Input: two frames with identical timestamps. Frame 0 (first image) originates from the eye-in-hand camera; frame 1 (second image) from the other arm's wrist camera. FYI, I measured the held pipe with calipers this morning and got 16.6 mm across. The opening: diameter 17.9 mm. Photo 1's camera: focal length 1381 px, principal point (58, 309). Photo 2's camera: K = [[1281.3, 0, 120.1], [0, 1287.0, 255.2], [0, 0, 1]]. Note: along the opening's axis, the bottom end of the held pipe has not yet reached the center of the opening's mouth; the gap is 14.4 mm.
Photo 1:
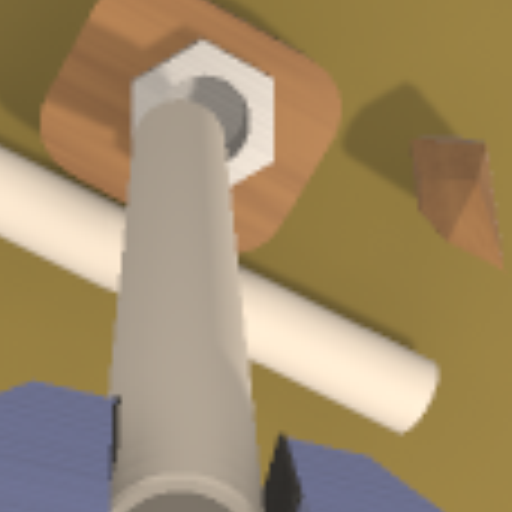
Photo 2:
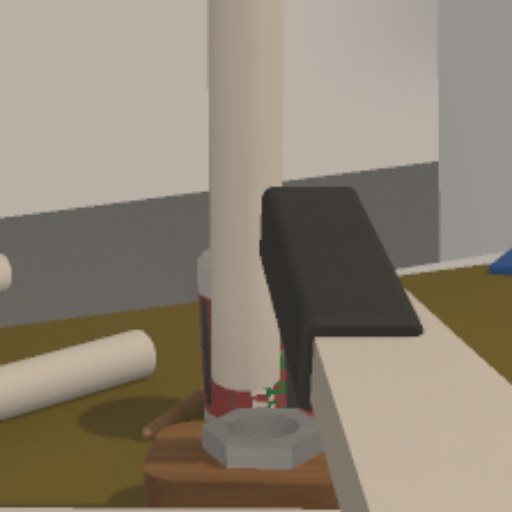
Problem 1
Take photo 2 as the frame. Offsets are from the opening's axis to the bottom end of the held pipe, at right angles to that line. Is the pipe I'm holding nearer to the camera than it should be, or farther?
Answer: It's nearer than it should be.

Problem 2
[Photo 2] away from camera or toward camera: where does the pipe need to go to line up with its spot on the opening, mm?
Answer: away from camera, 4 mm

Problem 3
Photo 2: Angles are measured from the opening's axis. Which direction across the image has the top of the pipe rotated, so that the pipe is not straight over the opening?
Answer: Right

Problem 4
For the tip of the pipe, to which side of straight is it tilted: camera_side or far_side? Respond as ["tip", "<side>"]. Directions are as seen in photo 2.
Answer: ["tip", "far_side"]

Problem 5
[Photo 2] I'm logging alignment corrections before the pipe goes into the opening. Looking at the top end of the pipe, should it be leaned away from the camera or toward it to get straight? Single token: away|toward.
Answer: away
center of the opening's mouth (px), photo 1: (202, 122)
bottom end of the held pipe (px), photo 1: (178, 144)
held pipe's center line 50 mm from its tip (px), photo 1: (179, 245)
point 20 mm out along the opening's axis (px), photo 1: (207, 137)
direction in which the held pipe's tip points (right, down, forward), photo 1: [0.08, -0.41, 0.91]
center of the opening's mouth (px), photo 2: (263, 426)
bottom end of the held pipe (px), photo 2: (245, 375)
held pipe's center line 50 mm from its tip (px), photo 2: (245, 177)
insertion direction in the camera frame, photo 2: [0.06, 0.98, 0.21]
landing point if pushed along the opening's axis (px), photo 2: (248, 432)
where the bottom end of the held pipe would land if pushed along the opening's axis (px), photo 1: (176, 133)
